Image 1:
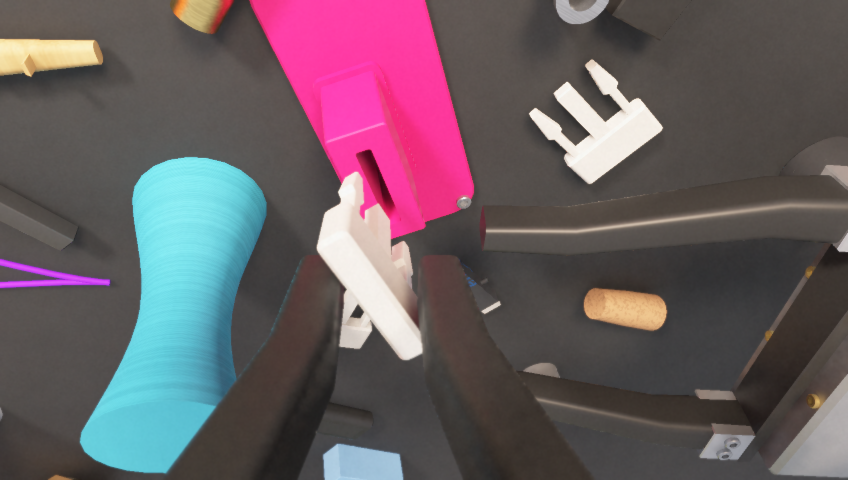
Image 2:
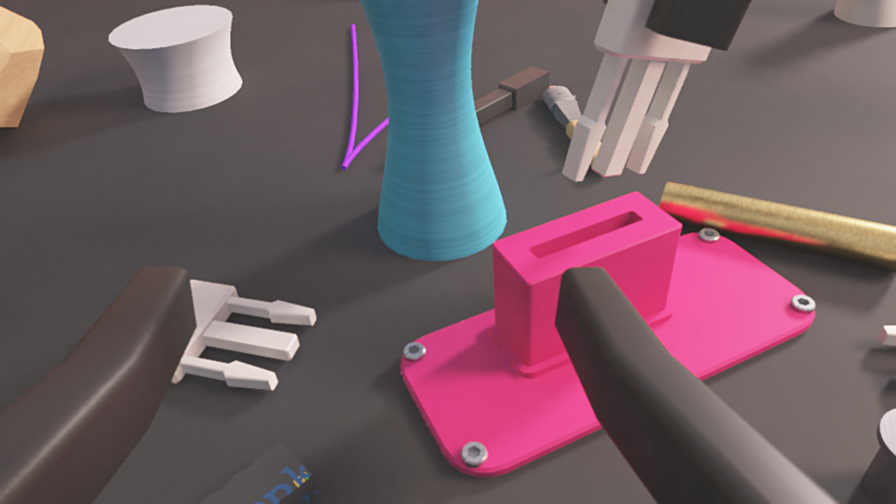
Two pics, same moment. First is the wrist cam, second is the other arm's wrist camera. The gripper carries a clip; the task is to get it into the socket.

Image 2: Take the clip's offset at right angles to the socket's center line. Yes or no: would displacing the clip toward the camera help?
Yes
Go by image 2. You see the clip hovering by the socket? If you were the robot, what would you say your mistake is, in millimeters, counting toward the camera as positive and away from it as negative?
-4 mm
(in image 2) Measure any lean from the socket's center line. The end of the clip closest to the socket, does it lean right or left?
It leans left.
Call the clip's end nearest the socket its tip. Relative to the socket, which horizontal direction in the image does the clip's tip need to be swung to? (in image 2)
Right
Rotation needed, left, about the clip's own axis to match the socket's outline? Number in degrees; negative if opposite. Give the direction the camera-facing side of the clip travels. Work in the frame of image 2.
+12.5
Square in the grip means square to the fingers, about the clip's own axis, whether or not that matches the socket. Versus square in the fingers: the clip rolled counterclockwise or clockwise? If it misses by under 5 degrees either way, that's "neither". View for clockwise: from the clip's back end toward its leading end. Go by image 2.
Counterclockwise
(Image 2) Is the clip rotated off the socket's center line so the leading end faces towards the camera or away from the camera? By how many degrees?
Towards, 13.3 degrees
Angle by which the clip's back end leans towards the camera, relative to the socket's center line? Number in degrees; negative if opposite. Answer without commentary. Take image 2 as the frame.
-13.3
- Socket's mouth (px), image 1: x=379, y=189
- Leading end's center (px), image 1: x=377, y=214
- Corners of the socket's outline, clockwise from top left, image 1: x=354, y=153, x=370, y=148, x=401, y=221, x=387, y=225
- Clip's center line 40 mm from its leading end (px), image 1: x=376, y=294
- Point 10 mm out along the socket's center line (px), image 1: x=384, y=212
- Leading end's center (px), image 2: x=605, y=173
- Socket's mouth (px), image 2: x=586, y=233
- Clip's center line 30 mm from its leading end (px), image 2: x=656, y=42
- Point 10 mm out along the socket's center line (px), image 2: x=589, y=199
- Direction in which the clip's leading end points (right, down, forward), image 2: [-0.23, 0.85, 0.48]
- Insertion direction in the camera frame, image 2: [0.08, 0.78, 0.62]
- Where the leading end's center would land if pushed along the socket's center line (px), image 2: x=600, y=225
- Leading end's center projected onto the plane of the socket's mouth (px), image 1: x=371, y=179
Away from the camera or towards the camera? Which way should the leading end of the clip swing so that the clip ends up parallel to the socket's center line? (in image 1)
Towards
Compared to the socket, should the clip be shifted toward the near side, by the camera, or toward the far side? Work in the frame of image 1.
Toward the far side, 4 mm.
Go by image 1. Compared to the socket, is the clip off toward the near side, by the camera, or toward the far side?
Toward the near side, 4 mm.
